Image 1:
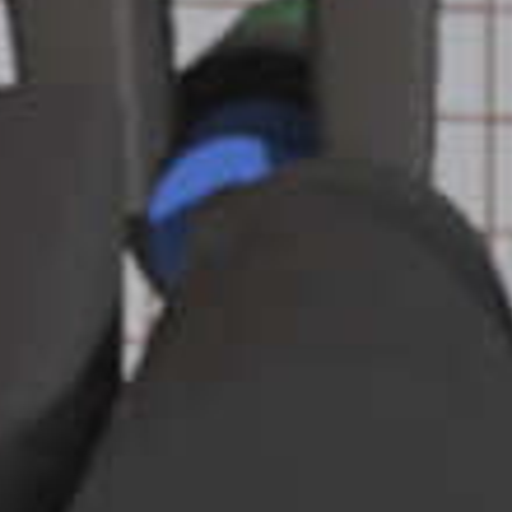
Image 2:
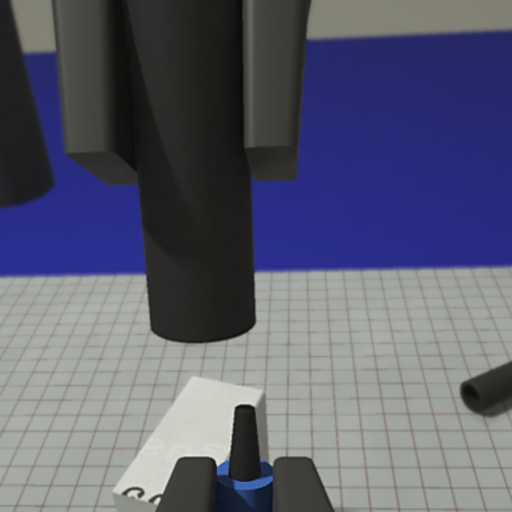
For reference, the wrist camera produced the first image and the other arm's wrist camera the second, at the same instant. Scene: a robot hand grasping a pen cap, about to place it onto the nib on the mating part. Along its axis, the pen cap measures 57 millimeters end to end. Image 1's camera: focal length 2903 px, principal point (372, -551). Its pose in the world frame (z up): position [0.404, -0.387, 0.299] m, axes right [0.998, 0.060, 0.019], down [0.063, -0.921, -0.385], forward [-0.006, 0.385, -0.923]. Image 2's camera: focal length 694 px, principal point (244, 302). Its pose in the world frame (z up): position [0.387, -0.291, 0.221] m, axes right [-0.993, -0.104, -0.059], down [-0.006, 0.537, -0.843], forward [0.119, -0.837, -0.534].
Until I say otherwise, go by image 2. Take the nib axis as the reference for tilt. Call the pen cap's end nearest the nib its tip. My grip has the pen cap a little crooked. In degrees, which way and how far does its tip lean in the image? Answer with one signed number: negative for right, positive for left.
-2°
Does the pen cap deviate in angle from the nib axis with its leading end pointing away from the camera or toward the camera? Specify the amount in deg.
Away, 1°
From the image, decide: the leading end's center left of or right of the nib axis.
Left
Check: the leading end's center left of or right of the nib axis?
Left
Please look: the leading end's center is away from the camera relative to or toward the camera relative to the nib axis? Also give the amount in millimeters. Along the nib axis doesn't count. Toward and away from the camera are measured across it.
Away, 1.9 mm
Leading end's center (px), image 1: (337, 334)
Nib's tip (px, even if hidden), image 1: (222, 260)
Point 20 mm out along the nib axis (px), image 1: (186, 328)
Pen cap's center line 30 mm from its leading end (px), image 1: (335, 468)
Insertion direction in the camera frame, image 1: [0.03, 0.13, 0.99]
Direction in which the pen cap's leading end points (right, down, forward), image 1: [-0.01, 0.15, 0.99]
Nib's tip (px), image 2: (244, 408)
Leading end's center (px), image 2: (203, 325)
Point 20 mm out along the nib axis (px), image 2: (244, 280)
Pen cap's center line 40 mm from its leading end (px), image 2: (186, 34)
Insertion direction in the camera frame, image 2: [0.00, 0.95, 0.30]
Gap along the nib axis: 12.7 mm
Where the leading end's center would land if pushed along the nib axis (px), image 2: (205, 403)
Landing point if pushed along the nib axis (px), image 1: (347, 290)
